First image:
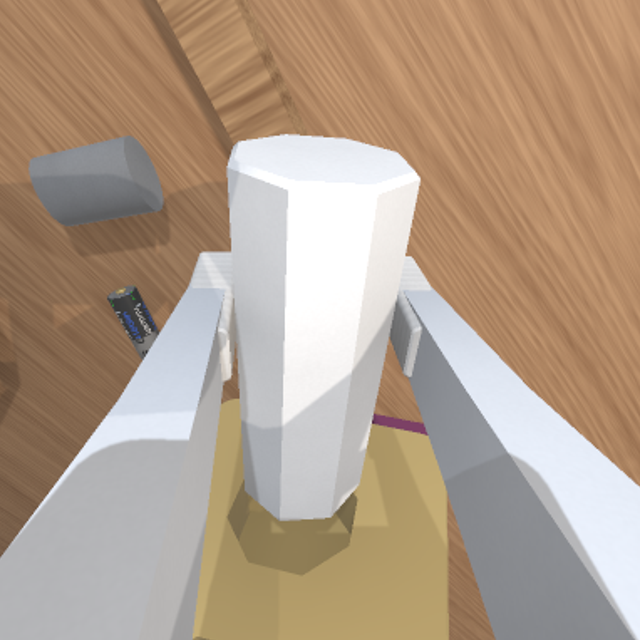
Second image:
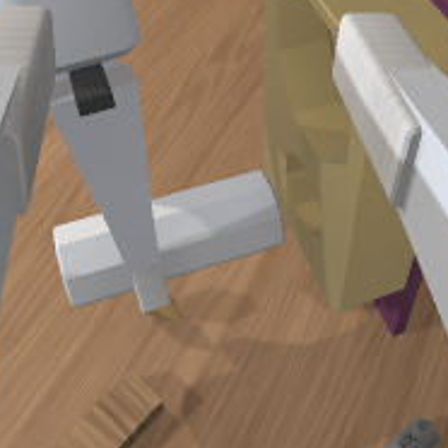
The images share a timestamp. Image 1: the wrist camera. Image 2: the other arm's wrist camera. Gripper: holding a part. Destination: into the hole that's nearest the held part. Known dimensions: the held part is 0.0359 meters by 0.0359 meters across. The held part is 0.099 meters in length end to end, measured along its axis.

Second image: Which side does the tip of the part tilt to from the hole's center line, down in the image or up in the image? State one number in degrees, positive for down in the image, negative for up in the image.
1
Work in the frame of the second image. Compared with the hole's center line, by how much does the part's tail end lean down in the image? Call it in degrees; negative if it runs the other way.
-1
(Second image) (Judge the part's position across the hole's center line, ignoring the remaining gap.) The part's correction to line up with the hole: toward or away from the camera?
Toward
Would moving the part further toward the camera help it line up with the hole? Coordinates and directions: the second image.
Yes
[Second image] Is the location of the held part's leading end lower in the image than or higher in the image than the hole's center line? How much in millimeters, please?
1.3 mm lower
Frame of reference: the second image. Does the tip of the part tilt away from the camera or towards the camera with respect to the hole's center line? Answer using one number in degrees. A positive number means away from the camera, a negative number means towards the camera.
-1
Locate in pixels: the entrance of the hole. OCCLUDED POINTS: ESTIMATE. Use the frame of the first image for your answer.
(294,507)
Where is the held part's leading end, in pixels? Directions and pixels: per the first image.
(301,469)
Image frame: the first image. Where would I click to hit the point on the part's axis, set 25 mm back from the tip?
(305,417)
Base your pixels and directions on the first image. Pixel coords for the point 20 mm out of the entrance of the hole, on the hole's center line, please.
(294,470)
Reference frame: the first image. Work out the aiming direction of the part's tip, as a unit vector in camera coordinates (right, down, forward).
[-0.09, 0.82, 0.57]
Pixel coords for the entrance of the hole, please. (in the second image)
(302,194)
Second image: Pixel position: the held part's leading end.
(271,207)
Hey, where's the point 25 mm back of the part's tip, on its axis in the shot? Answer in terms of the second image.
(221,222)
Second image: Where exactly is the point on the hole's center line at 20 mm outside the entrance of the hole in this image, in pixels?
(263,207)
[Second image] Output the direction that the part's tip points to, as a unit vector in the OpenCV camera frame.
[0.95, -0.25, 0.21]
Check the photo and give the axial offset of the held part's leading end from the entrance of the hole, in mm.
15.6
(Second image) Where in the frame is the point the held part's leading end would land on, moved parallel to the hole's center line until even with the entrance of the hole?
(301,198)
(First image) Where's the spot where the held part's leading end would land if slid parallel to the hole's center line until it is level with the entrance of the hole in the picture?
(301,497)
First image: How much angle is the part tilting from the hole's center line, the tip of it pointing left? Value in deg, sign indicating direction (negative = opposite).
1
